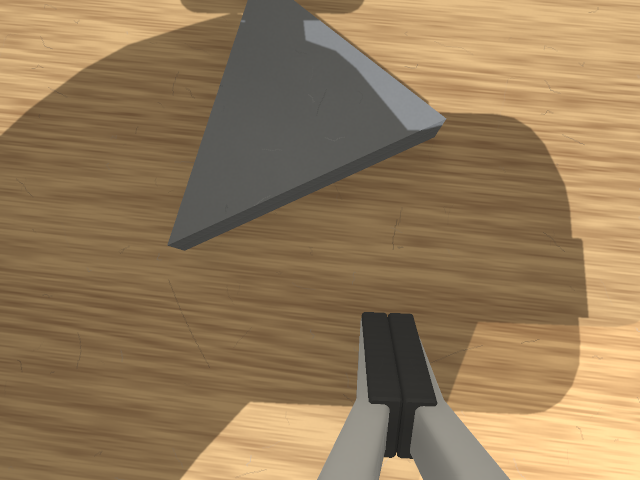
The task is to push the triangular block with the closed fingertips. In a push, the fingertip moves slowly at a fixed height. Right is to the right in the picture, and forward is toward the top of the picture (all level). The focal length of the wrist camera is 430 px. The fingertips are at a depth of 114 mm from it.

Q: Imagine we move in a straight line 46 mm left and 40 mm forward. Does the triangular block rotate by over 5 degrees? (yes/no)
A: yes
